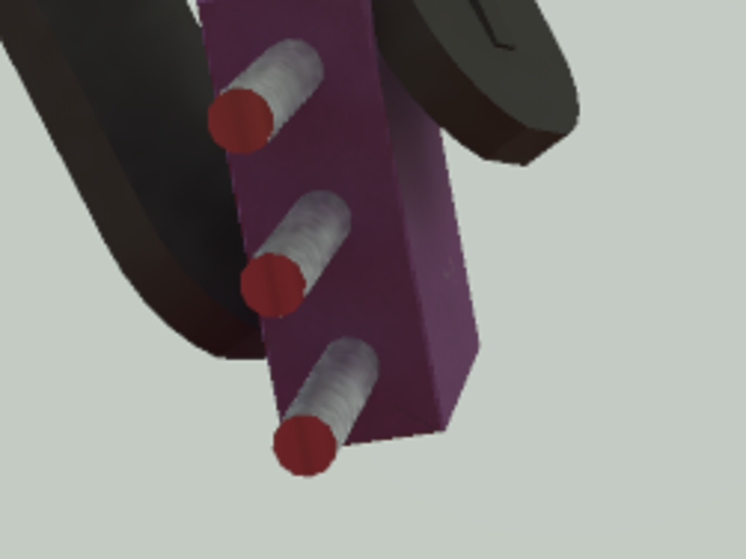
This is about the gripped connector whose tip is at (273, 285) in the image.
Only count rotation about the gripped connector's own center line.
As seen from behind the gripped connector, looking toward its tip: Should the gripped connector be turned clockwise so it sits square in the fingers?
Yes

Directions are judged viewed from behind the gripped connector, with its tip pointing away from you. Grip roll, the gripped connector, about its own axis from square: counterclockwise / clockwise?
Counterclockwise
